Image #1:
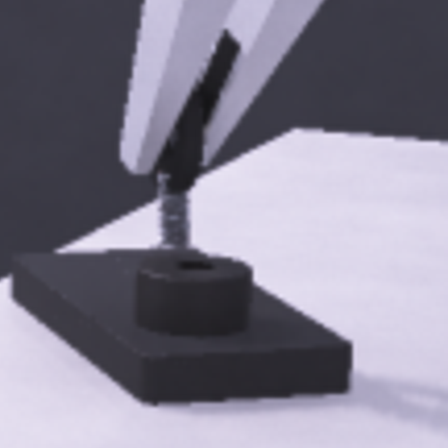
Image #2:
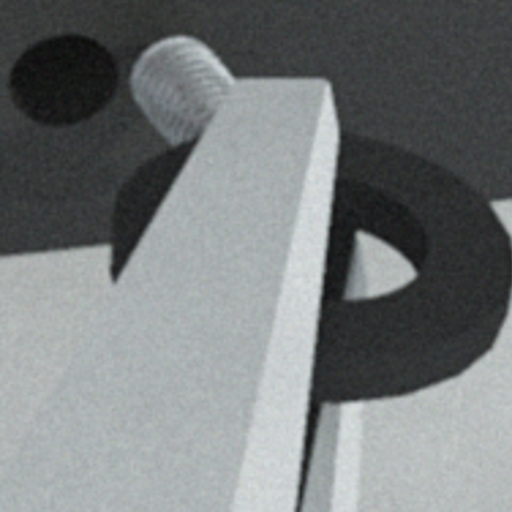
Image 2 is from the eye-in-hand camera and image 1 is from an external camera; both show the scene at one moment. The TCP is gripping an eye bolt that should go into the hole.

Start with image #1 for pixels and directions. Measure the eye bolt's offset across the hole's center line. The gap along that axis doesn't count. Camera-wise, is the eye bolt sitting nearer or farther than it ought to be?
farther
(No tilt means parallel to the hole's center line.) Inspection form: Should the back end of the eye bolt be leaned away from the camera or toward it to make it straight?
The back end should be leaned 4° toward the camera.
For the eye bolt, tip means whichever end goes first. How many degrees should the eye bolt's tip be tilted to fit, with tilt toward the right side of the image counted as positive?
-3°
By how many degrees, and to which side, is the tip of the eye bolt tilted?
3° to the right
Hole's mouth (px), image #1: [194, 266]
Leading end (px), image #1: [174, 245]
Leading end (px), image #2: [172, 74]
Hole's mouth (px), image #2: [64, 80]
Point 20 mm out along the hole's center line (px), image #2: [161, 266]
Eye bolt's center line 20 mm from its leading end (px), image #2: [307, 245]
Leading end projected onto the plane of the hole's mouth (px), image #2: [160, 53]
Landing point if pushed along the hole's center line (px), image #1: [174, 258]
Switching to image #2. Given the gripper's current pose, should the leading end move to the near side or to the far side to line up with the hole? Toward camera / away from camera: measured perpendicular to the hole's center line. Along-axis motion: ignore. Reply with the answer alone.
Near side
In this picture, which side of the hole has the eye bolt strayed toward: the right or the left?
It has strayed toward the right.
